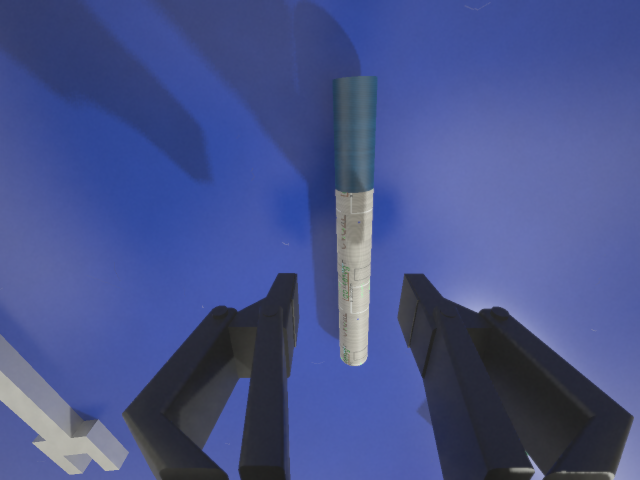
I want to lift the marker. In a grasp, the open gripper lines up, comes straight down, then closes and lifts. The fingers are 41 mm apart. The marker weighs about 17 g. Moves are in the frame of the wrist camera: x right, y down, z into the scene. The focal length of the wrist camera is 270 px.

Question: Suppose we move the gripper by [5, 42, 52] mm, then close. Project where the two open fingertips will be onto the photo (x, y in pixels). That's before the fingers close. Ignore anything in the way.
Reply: [314, 349] and [383, 349]

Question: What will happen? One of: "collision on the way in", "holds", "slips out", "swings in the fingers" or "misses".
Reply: holds

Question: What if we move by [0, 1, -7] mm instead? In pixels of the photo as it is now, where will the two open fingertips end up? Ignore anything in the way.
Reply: [297, 302] and [405, 303]

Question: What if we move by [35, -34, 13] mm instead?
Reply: [378, 213] and [469, 213]

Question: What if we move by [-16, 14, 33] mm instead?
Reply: [273, 309] and [351, 309]
